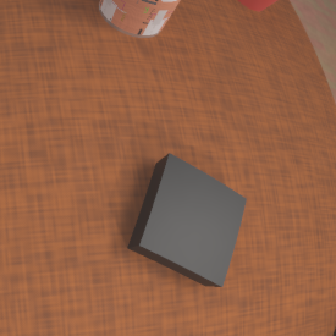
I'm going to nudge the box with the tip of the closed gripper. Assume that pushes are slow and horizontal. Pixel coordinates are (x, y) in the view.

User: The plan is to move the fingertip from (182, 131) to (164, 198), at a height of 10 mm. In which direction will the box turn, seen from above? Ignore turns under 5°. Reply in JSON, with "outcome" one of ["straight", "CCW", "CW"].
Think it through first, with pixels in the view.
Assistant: In the view, it goes mostly down.
The center of mass is at (190, 222).
The push's line passes left of the center of mass.
Pushing down, left of the center of mass, turns it counterclockwise.
Answer: {"outcome": "CCW"}
